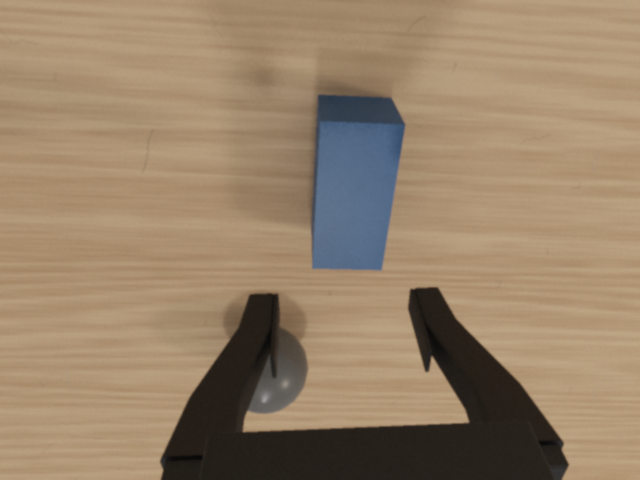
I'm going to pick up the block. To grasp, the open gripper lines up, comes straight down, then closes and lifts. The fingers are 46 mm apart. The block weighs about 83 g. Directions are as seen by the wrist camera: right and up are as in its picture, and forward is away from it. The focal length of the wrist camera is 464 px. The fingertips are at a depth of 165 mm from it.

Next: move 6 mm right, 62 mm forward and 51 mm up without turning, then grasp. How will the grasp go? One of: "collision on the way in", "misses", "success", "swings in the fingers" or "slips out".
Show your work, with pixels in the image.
Open fingertips: (302, 182) and (396, 178)
Their height above the table: 13 mm
Way in: clear.
The fingers overlap it by 23 mm from their tips.
Width at the pads: 34 mm
Once gripped, the pads press on it head-on.
Weight: about 83 g
Center of mass: (350, 185), 1 mm horizontally from the middle of where it's gripped
The pads can hold that.
Answer: success

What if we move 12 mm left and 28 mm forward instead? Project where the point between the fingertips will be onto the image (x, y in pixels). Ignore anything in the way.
(310, 291)

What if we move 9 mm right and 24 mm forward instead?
(362, 292)

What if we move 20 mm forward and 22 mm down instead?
(341, 348)

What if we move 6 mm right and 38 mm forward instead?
(352, 289)

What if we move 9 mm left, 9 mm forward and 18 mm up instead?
(317, 250)

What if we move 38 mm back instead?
(351, 318)

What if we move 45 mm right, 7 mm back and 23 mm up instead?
(478, 235)

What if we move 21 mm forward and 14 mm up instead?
(341, 258)
